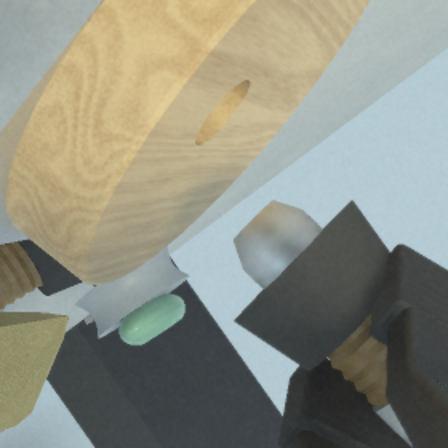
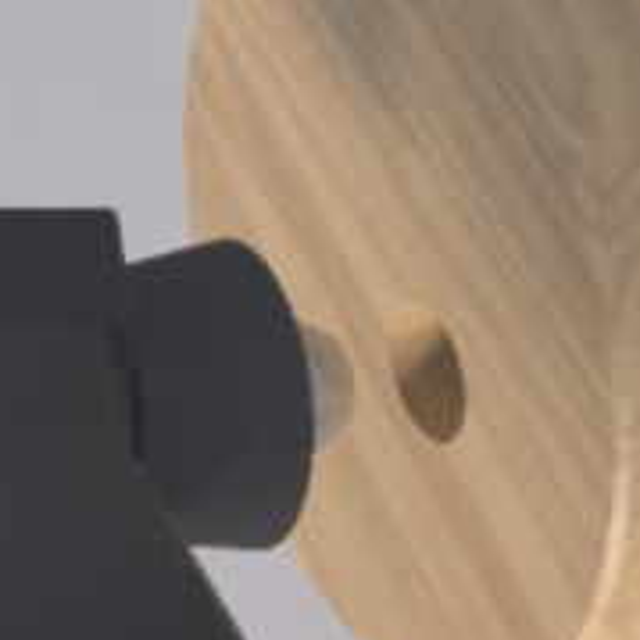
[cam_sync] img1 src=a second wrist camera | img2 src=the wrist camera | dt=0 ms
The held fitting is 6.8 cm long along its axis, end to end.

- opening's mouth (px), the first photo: (223, 112)
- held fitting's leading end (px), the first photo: (253, 220)
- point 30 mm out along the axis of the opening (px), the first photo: (367, 227)
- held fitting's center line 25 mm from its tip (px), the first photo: (366, 329)
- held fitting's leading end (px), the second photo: (329, 383)
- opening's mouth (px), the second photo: (426, 372)
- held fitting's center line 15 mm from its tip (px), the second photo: (173, 398)
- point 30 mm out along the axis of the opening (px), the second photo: (137, 435)
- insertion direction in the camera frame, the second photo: [0.95, -0.14, 0.27]
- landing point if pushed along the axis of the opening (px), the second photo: (479, 351)
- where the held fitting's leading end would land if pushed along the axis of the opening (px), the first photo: (178, 160)

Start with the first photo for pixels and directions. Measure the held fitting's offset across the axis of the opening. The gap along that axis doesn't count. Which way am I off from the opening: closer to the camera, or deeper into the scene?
Closer to the camera.

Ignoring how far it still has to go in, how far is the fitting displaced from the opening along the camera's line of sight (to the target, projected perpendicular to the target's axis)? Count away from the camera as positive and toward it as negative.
-2.7 mm

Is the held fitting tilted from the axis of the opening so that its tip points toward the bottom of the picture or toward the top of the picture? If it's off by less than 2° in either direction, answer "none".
up

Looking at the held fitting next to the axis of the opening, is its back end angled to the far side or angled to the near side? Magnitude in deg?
far side, 4°

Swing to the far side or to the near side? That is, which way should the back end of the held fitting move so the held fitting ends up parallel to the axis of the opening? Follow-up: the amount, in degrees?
near side, 4°

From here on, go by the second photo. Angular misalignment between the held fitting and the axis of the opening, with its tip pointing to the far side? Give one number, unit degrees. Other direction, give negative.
4

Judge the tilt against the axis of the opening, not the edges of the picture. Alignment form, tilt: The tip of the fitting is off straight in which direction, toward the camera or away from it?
The tip is off straight by 4° away from the camera.
